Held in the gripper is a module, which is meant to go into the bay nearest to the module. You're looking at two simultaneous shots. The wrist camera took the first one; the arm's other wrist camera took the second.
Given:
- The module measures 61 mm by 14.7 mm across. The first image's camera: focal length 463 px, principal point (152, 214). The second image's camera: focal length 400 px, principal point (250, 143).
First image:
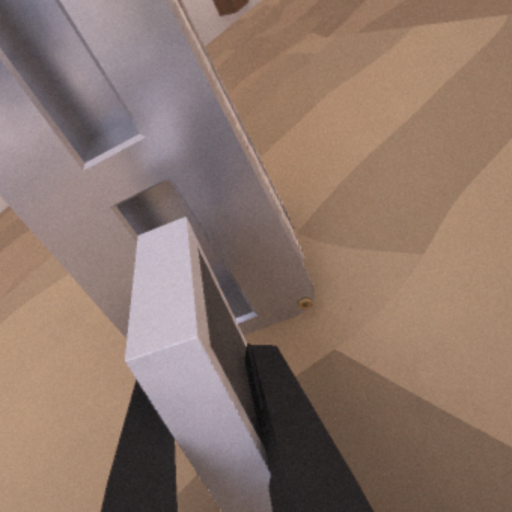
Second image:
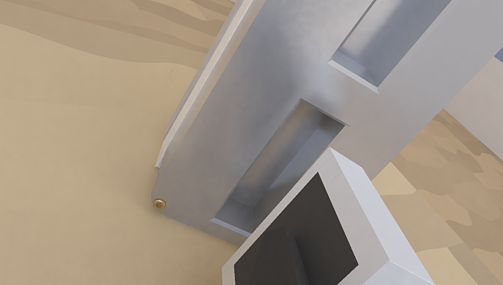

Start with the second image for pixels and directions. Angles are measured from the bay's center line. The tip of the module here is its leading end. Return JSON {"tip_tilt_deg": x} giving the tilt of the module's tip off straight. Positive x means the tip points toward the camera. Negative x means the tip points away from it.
{"tip_tilt_deg": -4}

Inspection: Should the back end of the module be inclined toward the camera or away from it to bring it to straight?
The back end should be inclined 4° away from the camera.

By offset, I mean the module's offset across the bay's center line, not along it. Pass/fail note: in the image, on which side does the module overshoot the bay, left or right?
Right

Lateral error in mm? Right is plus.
3.7 mm

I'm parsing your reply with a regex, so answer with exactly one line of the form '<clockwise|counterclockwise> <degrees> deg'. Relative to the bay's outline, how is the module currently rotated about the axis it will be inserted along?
clockwise 5 deg

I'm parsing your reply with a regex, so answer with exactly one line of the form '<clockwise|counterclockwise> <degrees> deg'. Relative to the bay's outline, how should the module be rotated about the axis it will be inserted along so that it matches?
counterclockwise 5 deg

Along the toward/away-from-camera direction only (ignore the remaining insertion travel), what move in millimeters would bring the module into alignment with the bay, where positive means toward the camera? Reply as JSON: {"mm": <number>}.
{"mm": 1.1}

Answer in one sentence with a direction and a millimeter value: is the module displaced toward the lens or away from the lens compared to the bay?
It is displaced 1.1 mm away from the lens.

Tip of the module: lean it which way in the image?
Right

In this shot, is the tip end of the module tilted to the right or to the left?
It's tilted to the left.

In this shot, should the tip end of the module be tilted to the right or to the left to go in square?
It should be tilted to the right.

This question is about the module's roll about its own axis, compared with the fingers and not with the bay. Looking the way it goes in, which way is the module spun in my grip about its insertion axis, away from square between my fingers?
Counterclockwise
